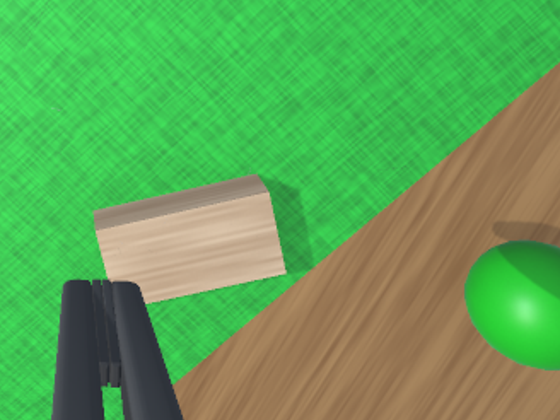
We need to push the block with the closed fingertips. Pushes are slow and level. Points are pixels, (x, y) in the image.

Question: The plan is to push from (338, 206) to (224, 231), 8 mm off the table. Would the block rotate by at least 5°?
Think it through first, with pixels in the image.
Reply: In the image, it goes mostly left.
The center of mass is at (187, 241).
The push's line passes through the center of mass.
Pushing left, through the center of mass, slides it with almost no turn.
Answer: No
